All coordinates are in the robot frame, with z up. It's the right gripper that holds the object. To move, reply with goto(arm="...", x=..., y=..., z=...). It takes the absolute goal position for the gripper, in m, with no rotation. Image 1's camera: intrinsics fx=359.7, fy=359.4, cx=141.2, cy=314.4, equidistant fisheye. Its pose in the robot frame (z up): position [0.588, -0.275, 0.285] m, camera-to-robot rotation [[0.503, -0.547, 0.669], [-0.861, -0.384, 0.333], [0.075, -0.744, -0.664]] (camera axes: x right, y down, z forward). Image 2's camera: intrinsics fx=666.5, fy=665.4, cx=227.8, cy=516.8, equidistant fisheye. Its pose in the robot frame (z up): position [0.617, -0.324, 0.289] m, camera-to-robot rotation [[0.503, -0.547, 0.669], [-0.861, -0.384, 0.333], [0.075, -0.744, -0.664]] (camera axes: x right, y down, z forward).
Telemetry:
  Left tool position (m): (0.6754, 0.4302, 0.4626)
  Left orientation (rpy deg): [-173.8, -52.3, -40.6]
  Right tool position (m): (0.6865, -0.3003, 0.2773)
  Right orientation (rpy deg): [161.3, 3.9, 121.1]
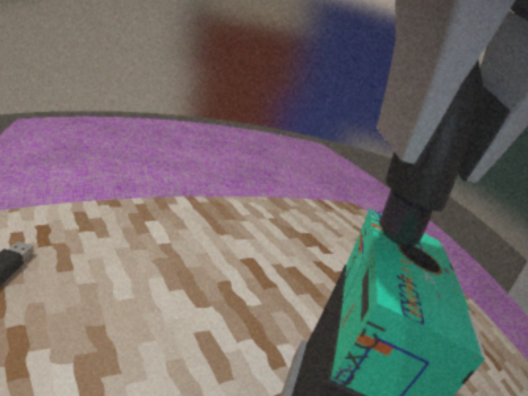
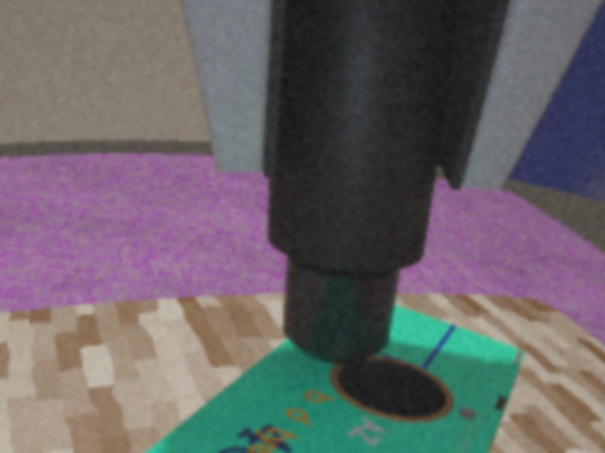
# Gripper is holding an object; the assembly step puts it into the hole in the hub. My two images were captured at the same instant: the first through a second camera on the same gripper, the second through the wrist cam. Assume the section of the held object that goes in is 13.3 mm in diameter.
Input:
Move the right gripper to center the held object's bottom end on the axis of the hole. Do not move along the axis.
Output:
goto(arm="right", x=0.6850, y=-0.3090, z=0.2773)

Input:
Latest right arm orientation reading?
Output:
[161.3, 3.9, 121.1]
